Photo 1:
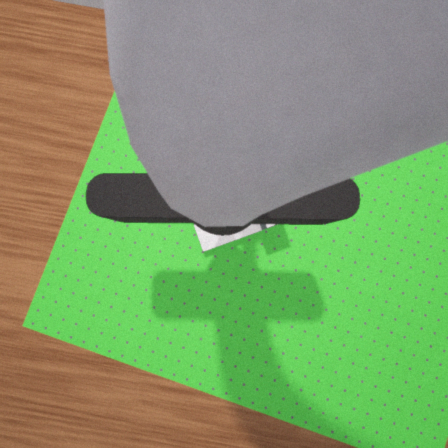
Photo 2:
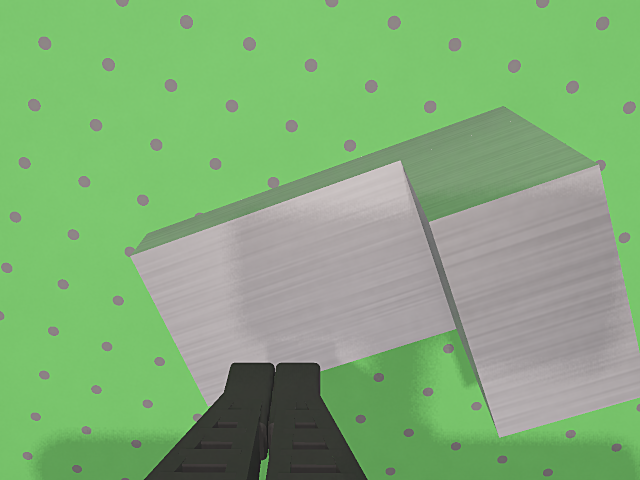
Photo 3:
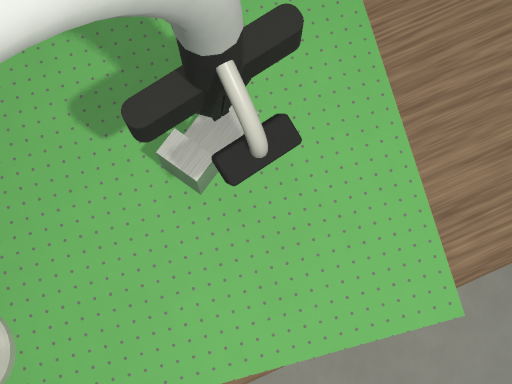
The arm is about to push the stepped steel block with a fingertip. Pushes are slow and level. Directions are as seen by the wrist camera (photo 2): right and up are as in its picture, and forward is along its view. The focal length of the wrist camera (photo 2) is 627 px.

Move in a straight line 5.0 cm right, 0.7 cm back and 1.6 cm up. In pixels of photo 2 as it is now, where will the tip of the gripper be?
(553, 294)

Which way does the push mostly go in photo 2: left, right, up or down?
right

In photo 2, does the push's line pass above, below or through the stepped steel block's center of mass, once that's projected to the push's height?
Through it

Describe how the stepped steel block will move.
It slides along with almost no turn.

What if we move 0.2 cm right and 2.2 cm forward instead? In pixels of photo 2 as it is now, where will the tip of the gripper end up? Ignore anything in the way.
(290, 356)

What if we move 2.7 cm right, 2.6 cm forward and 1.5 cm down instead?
(398, 419)

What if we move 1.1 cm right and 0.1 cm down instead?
(333, 384)
